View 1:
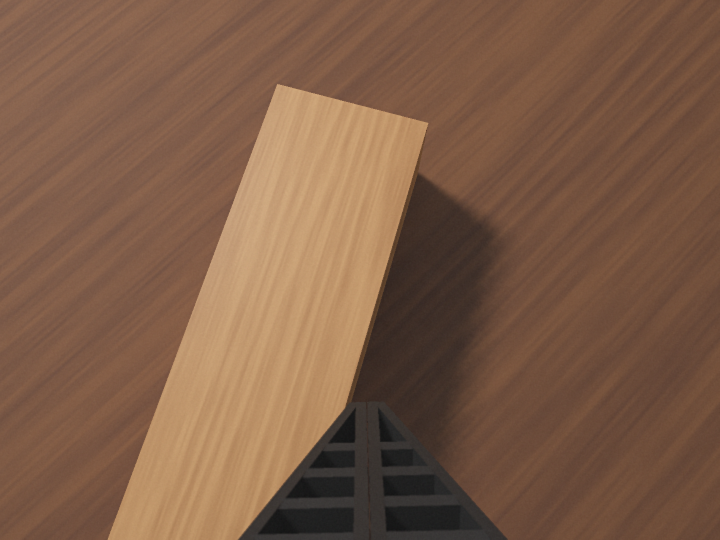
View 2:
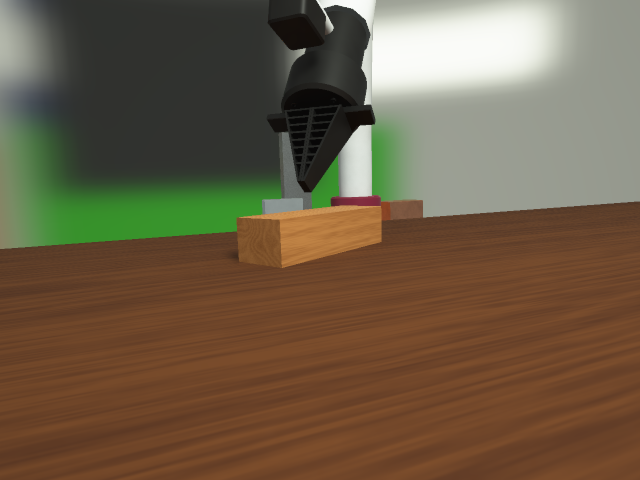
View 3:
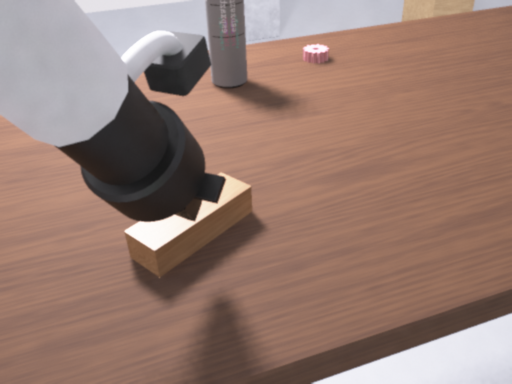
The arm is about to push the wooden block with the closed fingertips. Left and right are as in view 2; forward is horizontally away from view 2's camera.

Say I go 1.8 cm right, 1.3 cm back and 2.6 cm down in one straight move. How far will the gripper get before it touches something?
About 1.8 cm
